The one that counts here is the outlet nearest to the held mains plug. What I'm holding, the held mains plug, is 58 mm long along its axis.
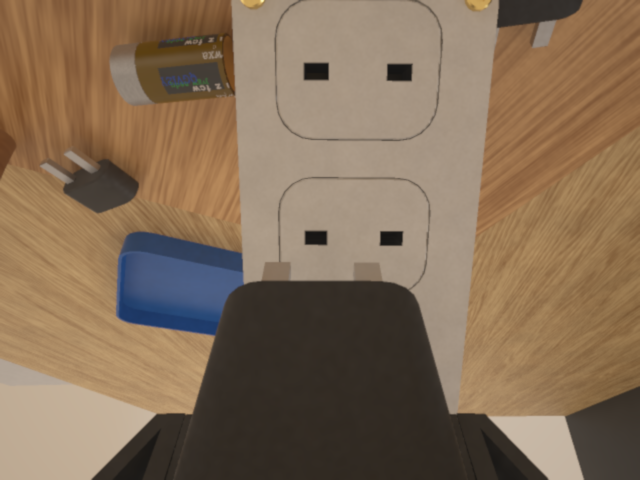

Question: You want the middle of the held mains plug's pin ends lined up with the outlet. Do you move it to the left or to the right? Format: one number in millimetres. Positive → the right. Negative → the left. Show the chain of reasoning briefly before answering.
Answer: Leading end at (322, 267), outlet at (353, 238)
Gap along the axis ≈ 16.5 mm
Pushed straight in, it lands at (322, 249)
Its miss has a component of 30.8 px to the left
Scale that way ≈ 3.42 px/mm
Offset = 30.8 / 3.42 = 9.0 mm
Final answer: 9.0
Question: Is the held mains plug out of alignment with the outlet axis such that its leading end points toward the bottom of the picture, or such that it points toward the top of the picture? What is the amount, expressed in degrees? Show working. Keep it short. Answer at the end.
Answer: Leading end at (322, 267)
30 mm back along its center line: (321, 368)
If it were straight, that would be at (320, 318)
The difference has a component of 55.2 px toward the bottom of the picture
At about 4.97 px/mm, that's 55.2 / 4.97 = 11.1 mm
Its tail end leans asin(11.1 / 30) = 22° that way, so its leading end points toward the top of the picture
Final answer: up, 22 degrees
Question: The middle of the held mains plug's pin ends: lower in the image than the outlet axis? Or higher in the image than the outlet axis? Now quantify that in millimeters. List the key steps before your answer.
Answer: Leading end at (322, 267), outlet at (353, 238)
Gap along the axis ≈ 16.5 mm
Pushed straight in, it lands at (322, 249)
Its miss has a component of 11.8 px toward the bottom of the picture
Scale that way ≈ 3.32 px/mm
Offset = 11.8 / 3.32 = 3.6 mm
Final answer: lower, 3.6 mm
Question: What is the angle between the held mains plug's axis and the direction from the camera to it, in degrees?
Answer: 39 degrees
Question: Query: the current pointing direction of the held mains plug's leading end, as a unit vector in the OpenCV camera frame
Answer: [-0.01, -0.58, 0.82]
